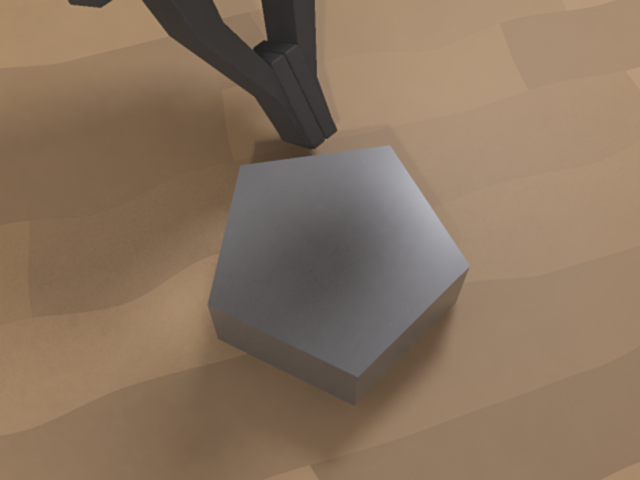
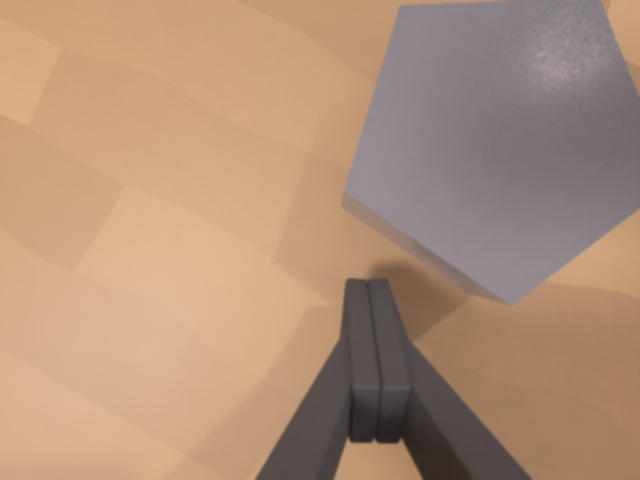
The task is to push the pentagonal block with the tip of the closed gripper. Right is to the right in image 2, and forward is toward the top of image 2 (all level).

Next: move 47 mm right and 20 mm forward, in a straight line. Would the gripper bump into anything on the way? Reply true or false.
true

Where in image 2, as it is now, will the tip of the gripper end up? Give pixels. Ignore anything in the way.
[531, 235]

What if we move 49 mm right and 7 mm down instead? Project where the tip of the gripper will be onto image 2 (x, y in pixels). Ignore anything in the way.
[523, 302]
